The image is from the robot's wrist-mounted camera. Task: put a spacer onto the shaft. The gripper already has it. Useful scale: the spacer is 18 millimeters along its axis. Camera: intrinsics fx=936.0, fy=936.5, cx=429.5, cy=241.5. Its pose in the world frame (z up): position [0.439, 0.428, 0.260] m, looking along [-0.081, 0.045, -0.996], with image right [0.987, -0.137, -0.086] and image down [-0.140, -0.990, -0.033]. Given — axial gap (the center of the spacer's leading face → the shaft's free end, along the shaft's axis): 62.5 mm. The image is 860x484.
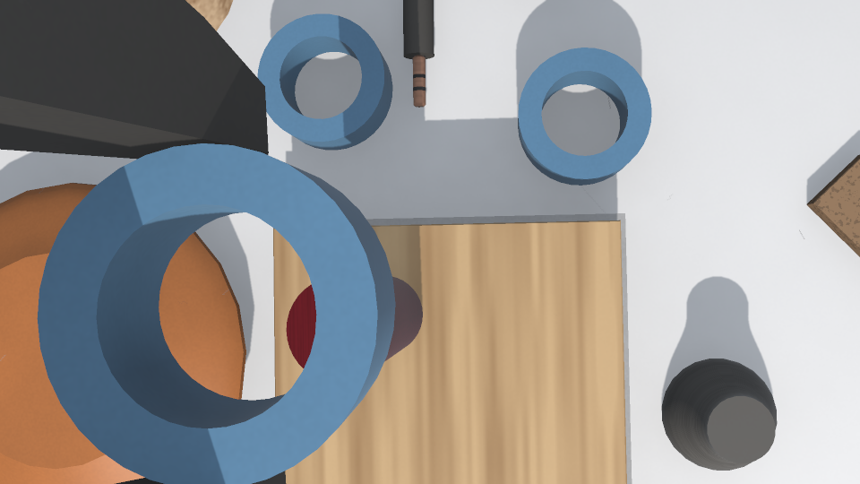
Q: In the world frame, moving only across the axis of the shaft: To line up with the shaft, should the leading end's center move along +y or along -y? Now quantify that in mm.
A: -y, 6.3 mm

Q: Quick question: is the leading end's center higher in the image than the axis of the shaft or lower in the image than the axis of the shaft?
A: Higher

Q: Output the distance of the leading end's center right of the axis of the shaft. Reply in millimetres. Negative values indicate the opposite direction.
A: 1.3

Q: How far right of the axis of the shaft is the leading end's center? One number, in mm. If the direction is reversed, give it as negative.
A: 1.3

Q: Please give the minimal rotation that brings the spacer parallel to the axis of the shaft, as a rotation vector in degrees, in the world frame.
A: [-1, -1, 0]

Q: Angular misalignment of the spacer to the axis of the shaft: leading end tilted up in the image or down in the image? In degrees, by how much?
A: Up, 1°

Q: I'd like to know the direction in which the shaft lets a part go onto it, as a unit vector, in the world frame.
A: [0.00, 0.00, -1.00]

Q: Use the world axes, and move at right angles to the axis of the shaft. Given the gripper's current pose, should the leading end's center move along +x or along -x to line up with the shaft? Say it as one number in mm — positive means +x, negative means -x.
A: -2.1

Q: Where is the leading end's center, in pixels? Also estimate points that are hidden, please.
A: [250, 306]

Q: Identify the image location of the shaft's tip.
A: [338, 329]

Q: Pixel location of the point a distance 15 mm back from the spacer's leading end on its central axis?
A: [213, 314]

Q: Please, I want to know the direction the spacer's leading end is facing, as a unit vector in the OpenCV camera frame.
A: [0.06, 0.01, 1.00]

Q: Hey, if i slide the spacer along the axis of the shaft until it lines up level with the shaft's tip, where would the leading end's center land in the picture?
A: [345, 294]

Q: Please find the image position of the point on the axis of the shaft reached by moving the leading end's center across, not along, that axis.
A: [240, 361]
